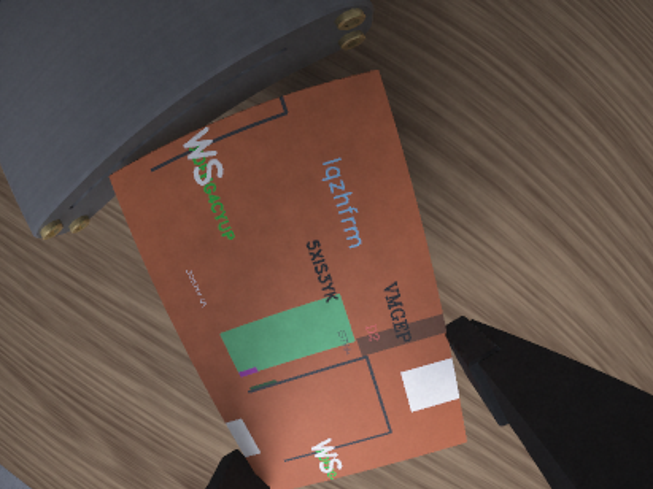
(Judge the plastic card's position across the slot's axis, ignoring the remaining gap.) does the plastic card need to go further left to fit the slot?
yes

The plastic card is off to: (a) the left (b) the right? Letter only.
b

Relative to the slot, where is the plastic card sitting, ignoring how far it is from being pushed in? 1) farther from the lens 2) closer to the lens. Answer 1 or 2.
2

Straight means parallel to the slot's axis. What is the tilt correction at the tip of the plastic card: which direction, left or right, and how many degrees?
Left, 9°

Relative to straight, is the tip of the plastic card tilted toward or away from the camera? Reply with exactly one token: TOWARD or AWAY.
TOWARD

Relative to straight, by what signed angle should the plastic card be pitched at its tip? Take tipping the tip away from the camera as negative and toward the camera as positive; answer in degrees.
-9°

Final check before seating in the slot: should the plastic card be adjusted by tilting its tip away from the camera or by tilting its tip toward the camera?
It should be adjusted by tilting its tip 9° away from the camera.
